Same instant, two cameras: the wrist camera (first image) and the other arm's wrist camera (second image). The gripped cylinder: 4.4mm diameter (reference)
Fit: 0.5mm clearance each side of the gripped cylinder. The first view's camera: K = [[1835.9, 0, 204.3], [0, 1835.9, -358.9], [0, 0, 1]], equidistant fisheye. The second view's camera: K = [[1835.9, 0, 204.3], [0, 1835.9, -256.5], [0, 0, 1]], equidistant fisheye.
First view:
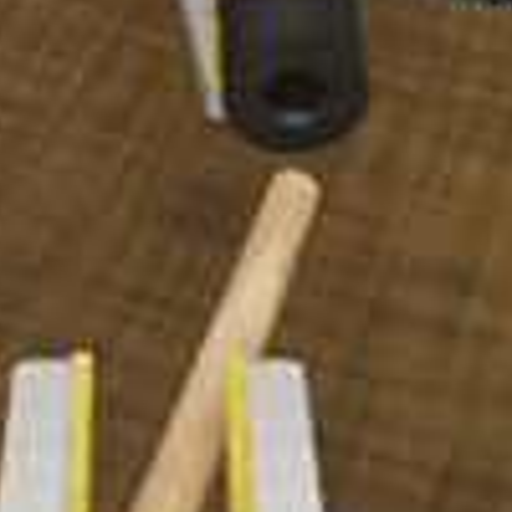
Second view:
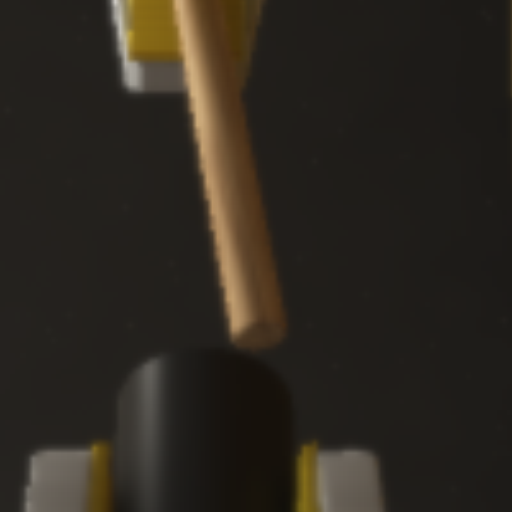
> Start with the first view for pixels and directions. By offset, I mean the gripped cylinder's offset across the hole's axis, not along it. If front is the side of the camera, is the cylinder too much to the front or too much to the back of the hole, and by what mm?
Too much to the back, 4.4 mm.
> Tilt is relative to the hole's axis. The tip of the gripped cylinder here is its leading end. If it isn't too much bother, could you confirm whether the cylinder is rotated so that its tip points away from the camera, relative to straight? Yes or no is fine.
Yes
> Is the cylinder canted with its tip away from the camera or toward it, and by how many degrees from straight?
Tip away from the camera, 10.4°
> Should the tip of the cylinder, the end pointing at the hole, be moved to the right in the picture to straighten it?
No
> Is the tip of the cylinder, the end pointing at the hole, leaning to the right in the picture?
Yes
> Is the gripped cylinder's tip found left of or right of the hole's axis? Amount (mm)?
left, 0.9 mm
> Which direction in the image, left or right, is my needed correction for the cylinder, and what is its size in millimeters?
Right, 0.9 mm
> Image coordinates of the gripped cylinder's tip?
(294, 191)
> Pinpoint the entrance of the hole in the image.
(295, 97)
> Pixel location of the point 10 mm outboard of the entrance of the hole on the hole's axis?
(302, 169)
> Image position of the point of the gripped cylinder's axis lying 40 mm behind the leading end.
(177, 484)
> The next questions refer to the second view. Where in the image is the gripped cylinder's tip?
(260, 337)
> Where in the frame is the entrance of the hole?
(205, 409)
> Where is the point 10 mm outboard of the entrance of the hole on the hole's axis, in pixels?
(205, 323)
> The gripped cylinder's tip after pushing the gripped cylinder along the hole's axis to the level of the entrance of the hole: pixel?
(262, 406)
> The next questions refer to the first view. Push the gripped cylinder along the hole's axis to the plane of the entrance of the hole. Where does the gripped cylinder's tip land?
(289, 134)
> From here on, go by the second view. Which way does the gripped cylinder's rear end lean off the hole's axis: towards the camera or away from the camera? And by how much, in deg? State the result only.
towards, 15.9 degrees
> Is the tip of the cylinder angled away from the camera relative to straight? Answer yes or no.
yes
